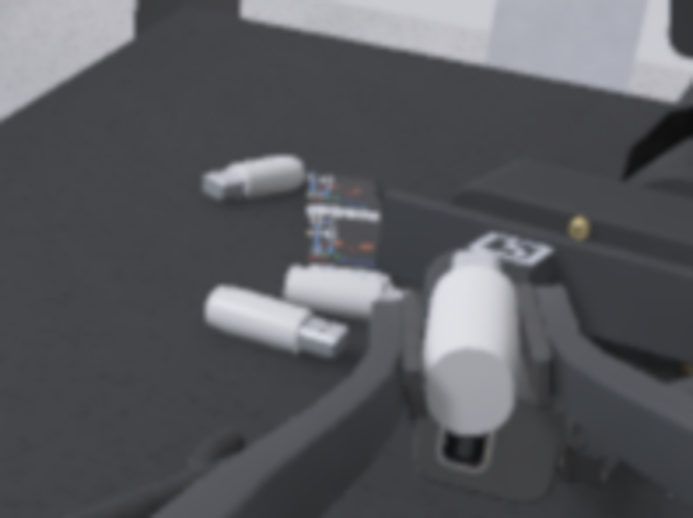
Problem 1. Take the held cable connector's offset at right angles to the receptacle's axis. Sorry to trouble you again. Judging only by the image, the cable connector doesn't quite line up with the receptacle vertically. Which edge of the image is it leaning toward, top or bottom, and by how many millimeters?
Top, 27.8 mm

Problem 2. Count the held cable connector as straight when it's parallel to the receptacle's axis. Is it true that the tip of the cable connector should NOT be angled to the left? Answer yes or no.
yes

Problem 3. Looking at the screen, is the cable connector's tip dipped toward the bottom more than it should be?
No

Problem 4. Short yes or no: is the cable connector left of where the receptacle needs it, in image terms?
No

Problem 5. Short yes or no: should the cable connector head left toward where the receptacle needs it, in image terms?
Yes

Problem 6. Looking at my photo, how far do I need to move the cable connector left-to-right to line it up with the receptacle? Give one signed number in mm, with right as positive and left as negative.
-3.1 mm

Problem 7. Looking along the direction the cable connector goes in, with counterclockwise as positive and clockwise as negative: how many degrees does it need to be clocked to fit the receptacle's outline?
-13°
